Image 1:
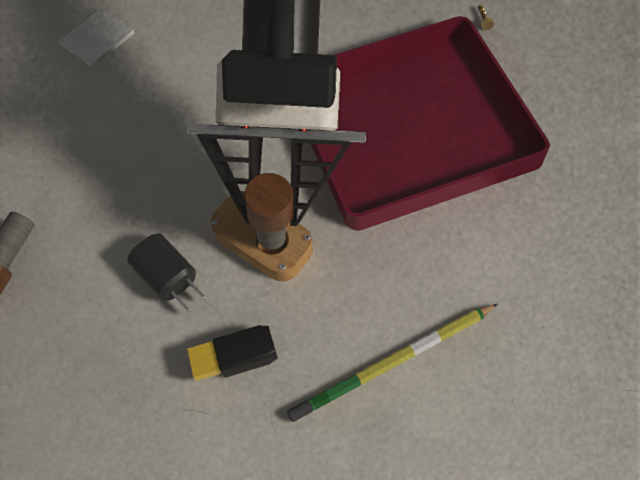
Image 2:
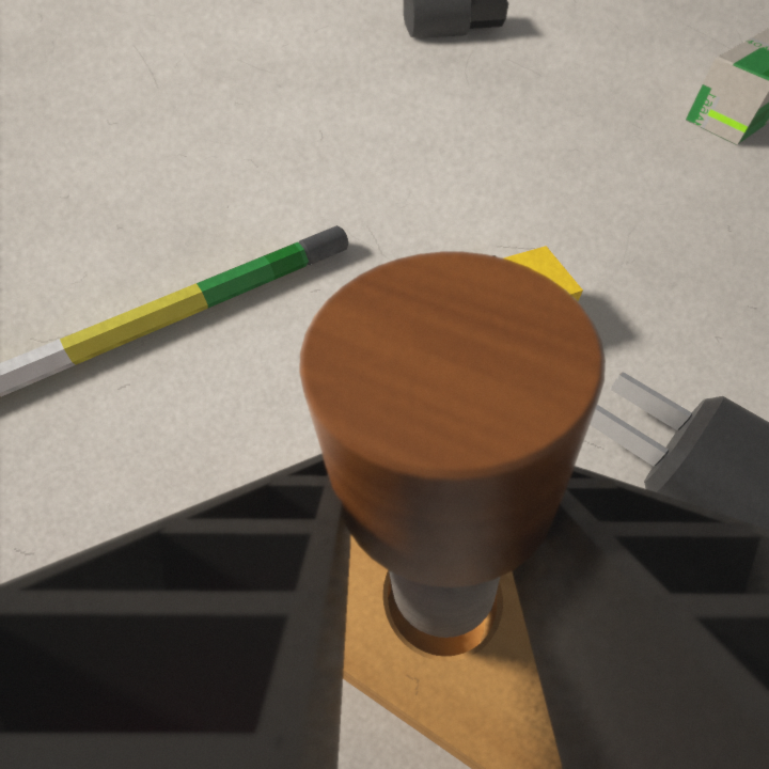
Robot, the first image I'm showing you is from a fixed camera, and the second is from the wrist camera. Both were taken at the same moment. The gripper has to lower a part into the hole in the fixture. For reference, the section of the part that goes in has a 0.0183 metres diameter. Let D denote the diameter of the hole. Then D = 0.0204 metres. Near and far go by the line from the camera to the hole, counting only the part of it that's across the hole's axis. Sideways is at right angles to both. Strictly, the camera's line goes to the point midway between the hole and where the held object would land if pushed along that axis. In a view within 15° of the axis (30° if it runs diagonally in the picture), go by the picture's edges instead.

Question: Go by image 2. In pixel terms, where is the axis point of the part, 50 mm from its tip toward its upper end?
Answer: (446, 420)
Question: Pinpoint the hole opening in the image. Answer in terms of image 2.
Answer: (442, 595)
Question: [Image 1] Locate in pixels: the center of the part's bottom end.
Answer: (271, 236)
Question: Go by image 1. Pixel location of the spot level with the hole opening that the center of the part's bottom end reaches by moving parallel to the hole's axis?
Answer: (272, 240)
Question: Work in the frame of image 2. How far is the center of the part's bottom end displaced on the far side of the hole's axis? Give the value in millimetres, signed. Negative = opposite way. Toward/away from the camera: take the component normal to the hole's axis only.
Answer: 0
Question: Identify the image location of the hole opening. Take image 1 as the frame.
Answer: (272, 239)
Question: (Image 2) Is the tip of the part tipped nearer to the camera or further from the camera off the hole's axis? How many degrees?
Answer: nearer, 2 degrees
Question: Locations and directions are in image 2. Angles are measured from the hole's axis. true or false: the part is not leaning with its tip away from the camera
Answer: true
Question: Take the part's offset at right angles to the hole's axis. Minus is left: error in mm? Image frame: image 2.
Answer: -1 mm
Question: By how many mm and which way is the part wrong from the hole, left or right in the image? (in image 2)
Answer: 1 mm left
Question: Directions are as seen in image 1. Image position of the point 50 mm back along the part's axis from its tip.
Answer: (269, 203)
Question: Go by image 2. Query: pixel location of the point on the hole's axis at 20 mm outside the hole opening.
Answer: (456, 562)
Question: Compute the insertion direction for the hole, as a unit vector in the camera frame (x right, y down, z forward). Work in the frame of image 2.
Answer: [-0.02, 0.57, 0.82]
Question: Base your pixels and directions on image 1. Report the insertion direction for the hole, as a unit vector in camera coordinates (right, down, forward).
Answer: [0.05, 0.46, 0.88]
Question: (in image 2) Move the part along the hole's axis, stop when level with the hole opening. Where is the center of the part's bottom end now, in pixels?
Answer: (440, 591)
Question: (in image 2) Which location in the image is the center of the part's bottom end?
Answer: (443, 582)
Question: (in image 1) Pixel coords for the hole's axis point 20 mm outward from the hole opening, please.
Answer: (268, 225)
